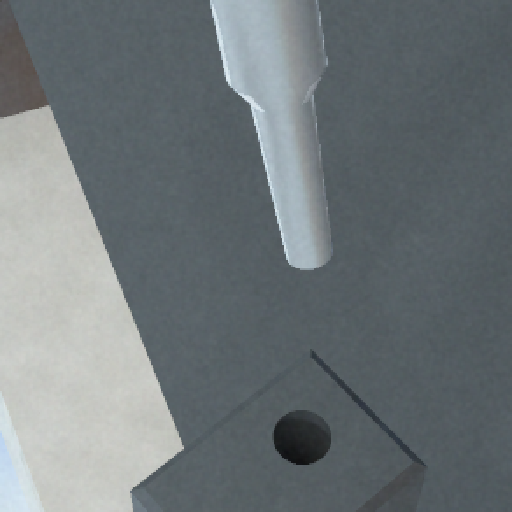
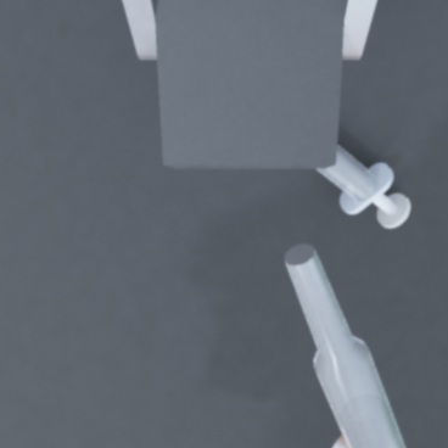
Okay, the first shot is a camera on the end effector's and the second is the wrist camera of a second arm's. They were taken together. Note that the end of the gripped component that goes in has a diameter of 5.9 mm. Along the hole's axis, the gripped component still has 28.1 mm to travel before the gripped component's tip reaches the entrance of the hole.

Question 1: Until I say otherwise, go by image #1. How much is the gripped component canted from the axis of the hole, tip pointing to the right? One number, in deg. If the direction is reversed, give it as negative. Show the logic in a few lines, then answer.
Tip at (309, 253)
20 mm back along its center line: (280, 93)
If it were straight, that would be at (317, 138)
The difference has a component of 41.0 px to the left
At about 11.04 px/mm, that's 41.0 / 11.04 = 3.7 mm
Its tail end leans asin(3.7 / 20) = 11° that way, so its tip points to the right
Answer: 11
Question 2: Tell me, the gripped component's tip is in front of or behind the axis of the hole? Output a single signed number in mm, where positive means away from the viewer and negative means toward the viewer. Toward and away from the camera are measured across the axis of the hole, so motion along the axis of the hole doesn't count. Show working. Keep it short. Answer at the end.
Image #1: tip at (309, 253), hole at (302, 437)
Image #2: tip at (299, 254), hole at (263, 98)
Let g be the gap along the axis, d the offset away from image #1's camera, and s the offset to the right in image #1
s ≈ -0.7 mm
In image #1 it looks 18.2 mm out along the axis: 0.41 g + 0.91 d = 18.2
In image #2 it looks 22.8 mm out along the axis: 0.89 g - 0.33 d - 0.31 s = 22.8
Solving: g = 28.1 mm, d = 7.3 mm
Answer: 7.3
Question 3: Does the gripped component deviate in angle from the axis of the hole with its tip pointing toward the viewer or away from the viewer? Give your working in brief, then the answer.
If it were straight, the gripped component would be seen about 31° from end-on
It's seen about 48° from end-on
Its tail end leans 48 - 31 = 17° away from the viewer, so its tip points toward the viewer
Answer: Toward
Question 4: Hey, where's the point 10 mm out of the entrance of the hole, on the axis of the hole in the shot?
(305, 399)
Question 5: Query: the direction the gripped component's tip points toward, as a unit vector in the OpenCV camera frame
[0.17, 0.77, 0.62]
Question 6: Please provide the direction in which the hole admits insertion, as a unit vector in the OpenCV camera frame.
[0.01, 0.56, 0.83]
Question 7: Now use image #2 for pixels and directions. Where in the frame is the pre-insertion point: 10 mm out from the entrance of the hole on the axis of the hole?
(262, 165)
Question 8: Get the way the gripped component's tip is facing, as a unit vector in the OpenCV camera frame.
[-0.32, -0.71, -0.63]
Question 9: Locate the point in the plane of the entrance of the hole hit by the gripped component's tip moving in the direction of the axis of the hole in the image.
(305, 81)
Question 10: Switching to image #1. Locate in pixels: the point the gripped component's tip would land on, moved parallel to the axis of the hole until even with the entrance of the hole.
(300, 377)
